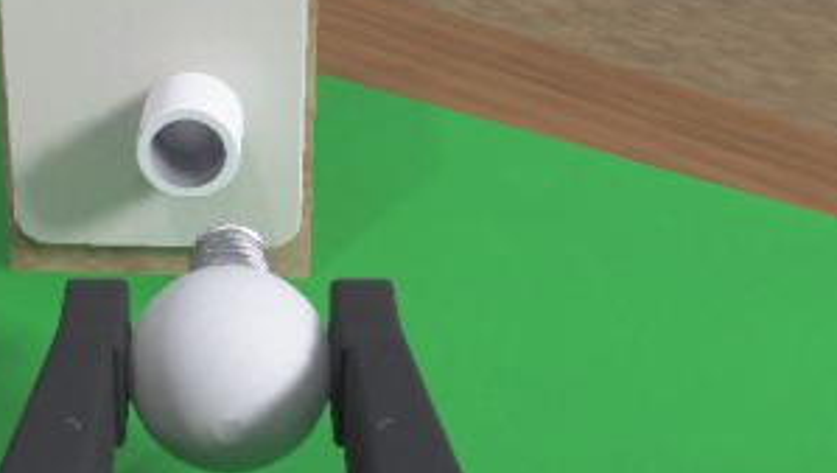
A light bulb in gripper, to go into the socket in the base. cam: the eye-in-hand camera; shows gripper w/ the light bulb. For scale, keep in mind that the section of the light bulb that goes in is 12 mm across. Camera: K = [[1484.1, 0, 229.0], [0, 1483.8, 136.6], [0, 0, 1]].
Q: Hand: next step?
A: Swing the light bulb's rear end 2.6 deg left, pivoting on its leading end. Shift the light bulb 8.2 mm left and 3.2 mm towards the camera. Then guide it straight in.
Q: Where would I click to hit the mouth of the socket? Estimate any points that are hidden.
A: (187, 154)
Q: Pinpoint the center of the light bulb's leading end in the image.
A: (229, 257)
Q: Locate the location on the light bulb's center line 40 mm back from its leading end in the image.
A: (229, 428)
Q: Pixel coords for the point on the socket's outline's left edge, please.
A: (148, 149)
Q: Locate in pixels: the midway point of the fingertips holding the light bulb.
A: (229, 328)
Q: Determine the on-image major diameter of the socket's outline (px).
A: 78 px
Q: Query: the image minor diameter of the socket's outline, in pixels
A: 69 px
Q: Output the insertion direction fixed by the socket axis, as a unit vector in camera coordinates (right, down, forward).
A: [0.05, -0.45, 0.89]
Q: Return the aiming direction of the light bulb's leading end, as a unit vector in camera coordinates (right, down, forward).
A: [0.00, -0.45, 0.90]
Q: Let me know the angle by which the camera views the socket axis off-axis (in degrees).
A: 27.5 deg
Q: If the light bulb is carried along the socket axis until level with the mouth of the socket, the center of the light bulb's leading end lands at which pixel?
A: (236, 178)
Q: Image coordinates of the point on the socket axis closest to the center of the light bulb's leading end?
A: (175, 231)
